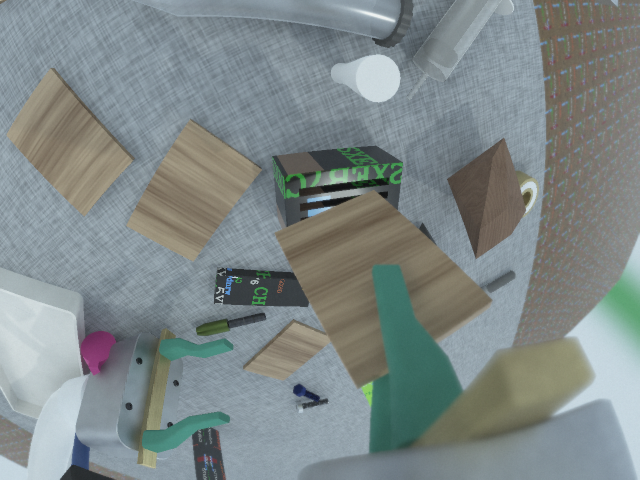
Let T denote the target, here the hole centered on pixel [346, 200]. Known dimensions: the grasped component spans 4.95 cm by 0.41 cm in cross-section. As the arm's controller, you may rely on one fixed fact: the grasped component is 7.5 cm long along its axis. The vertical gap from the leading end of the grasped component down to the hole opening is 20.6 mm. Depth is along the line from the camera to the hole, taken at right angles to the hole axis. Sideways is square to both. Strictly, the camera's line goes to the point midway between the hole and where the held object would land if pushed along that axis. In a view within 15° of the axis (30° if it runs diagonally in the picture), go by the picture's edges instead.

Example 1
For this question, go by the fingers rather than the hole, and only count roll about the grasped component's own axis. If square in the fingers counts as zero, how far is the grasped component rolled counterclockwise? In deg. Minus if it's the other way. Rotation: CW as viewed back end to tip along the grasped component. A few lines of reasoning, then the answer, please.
Across its tip, its midline runs from (275, 235) to (374, 193)
Square in the fingers, that would run from (273, 225) to (374, 203)
So it's rolled about 13° counterclockwise
Answer: 13

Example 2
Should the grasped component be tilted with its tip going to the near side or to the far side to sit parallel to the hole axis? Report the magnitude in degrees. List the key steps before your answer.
If it were straight, the grasped component would be seen about 34° from end-on
It's seen about 40° from end-on
Its back end leans 40 - 34 = 6° to the far side, so its tip points to the near side
Answer: 6° to the far side

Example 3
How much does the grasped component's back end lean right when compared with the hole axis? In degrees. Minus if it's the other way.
3

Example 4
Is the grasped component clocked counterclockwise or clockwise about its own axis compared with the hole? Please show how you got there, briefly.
Across its tip, its midline runs from (275, 235) to (374, 193)
Matched to the hole, that would run from (273, 225) to (374, 203)
So it's rolled about 13° counterclockwise
Answer: counterclockwise

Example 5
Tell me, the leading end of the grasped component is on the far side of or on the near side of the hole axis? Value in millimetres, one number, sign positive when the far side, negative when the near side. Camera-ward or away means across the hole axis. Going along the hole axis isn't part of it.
-14.6

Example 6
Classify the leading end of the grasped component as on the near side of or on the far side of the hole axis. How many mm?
14.6 mm to the near side
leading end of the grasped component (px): (326, 213)
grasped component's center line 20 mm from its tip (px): (347, 238)
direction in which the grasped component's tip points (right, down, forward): [-0.39, -0.56, 0.73]
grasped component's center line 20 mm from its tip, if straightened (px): (342, 237)
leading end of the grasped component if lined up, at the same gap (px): (361, 219)
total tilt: 7°
